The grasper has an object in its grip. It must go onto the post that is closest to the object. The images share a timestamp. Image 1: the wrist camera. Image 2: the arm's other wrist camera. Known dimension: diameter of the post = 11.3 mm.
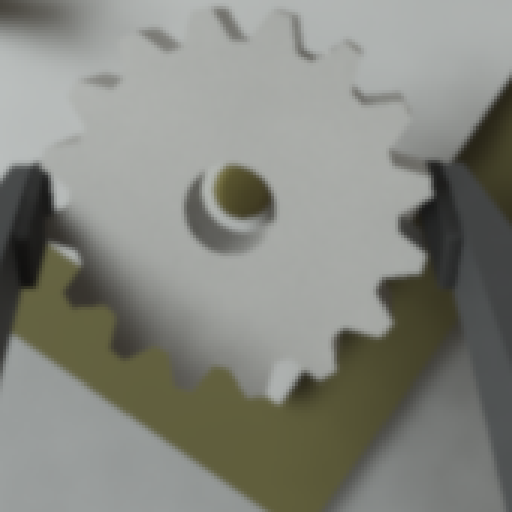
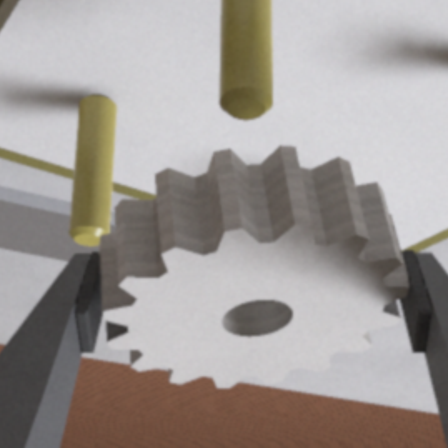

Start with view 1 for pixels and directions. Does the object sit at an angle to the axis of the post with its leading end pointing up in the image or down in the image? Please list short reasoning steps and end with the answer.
Leading end at (243, 190)
10 mm back along its center line: (235, 201)
If it were straight, that would be at (243, 188)
The difference has a component of 12.7 px down in the image
At about 6.75 px/mm, that's 12.7 / 6.75 = 1.9 mm
Its rear end leans asin(1.9 / 10) = 11° that way, so its leading end points up in the image
Answer: up
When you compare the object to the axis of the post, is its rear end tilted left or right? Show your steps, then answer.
Leading end at (243, 190)
10 mm back along its center line: (235, 201)
If it were straight, that would be at (243, 188)
The difference has a component of 8.5 px left
At about 6.75 px/mm, that's 8.5 / 6.75 = 1.3 mm
Its rear end leans asin(1.3 / 10) = 7° that way, so its leading end points right
Answer: left
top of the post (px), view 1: (242, 189)
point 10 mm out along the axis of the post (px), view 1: (243, 188)
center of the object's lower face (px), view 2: (246, 245)
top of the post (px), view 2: (246, 109)
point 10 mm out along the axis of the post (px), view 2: (246, 151)
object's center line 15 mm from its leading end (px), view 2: (256, 311)
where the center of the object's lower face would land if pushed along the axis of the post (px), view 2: (246, 107)
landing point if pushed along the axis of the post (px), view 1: (242, 193)
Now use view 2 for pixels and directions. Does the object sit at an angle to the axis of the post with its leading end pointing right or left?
left
